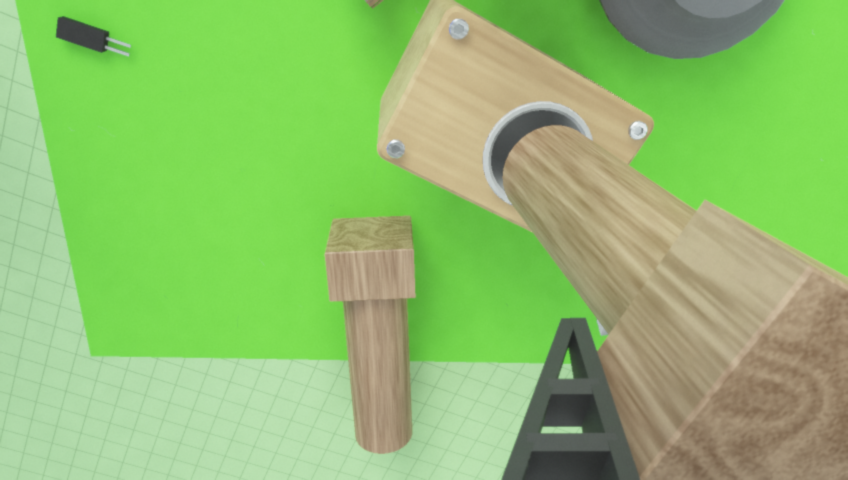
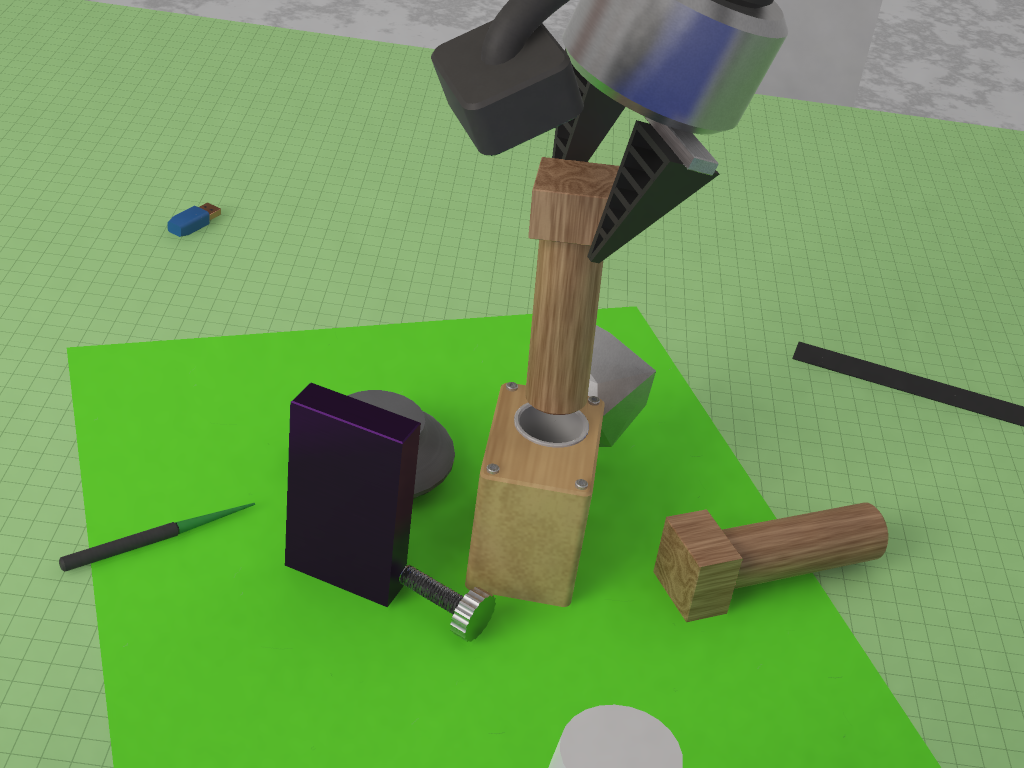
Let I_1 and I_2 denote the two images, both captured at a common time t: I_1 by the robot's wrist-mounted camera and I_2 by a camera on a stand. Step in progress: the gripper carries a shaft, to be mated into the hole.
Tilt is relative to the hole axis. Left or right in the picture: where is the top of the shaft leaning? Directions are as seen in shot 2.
Left

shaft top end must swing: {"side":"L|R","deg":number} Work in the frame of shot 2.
{"side":"R","deg":3}

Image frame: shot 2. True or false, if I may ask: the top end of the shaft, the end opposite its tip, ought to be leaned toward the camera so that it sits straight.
True

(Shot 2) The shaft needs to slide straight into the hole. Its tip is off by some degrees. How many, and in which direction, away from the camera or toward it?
3 degrees, toward the camera.
